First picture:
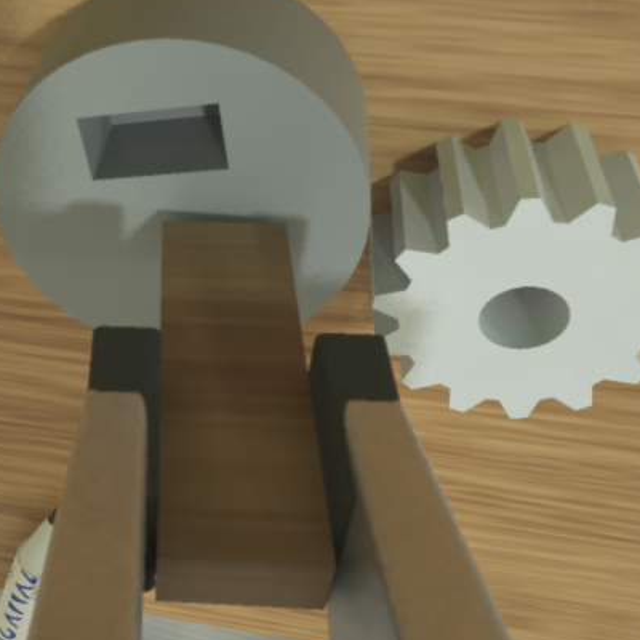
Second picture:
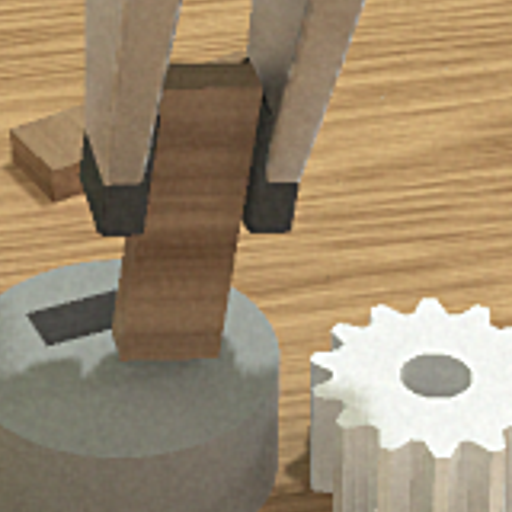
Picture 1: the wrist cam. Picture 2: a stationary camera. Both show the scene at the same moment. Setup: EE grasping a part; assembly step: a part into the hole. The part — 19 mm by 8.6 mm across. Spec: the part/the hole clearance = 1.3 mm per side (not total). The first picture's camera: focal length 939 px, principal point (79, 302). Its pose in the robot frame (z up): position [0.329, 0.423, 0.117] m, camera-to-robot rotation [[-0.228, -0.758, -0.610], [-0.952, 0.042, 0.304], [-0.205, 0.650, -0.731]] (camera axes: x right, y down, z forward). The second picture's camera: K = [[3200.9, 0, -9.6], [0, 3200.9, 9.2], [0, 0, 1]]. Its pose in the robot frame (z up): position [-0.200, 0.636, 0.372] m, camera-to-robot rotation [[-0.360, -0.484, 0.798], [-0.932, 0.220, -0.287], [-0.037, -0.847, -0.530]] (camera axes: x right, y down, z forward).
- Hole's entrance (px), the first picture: (152, 143)
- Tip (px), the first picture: (221, 243)
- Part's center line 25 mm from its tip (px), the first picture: (228, 355)
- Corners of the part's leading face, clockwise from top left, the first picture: (162, 220), (286, 223), (279, 266), (160, 263)
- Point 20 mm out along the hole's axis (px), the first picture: (130, 221)
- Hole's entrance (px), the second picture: (88, 316)
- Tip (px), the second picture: (164, 345)
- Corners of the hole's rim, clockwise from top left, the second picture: (25, 313), (128, 286), (151, 318), (47, 346)
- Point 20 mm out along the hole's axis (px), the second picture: (86, 232)
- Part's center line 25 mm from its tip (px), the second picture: (181, 237)
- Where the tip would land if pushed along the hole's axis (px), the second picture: (165, 357)
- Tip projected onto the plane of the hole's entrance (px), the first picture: (223, 233)

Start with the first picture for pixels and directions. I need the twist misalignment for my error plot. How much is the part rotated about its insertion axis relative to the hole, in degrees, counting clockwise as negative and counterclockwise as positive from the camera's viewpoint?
-12°

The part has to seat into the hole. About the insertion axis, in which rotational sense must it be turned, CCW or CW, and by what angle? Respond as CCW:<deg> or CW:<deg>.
CCW:12

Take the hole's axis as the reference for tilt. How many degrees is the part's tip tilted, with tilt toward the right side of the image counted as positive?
-8°

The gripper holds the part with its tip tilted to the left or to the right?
The tip is tilted to the left.

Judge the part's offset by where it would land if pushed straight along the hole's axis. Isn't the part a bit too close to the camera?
No

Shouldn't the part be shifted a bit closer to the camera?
Yes

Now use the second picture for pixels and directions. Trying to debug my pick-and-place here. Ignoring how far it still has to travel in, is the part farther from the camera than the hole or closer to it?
Closer

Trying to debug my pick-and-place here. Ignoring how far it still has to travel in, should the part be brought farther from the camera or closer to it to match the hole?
Farther
